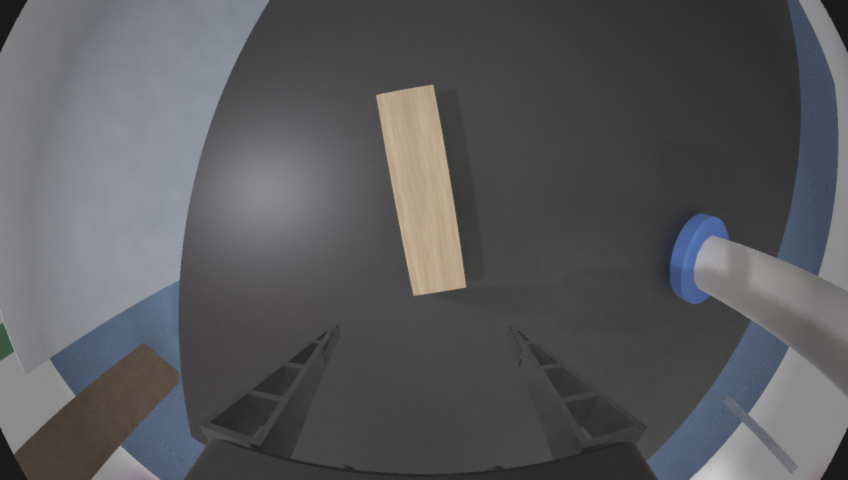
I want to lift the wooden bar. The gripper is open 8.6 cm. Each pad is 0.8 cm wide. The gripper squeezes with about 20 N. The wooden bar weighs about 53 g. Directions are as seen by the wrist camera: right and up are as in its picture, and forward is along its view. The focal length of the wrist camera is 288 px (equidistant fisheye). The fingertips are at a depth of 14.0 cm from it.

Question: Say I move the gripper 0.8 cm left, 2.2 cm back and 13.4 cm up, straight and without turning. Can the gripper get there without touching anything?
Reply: Yes.

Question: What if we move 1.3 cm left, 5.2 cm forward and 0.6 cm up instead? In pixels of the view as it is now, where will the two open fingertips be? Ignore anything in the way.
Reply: (343, 298) and (467, 299)

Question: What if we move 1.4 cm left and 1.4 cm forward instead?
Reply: (323, 321) and (475, 324)

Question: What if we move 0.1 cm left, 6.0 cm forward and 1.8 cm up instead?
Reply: (361, 280) and (482, 281)

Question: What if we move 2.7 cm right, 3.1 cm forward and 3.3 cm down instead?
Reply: (397, 366) and (528, 361)

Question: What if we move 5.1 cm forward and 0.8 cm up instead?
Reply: (360, 297) and (486, 297)

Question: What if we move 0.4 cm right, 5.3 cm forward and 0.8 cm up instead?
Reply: (367, 296) and (491, 296)

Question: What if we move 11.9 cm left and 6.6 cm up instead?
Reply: (176, 210) and (280, 203)
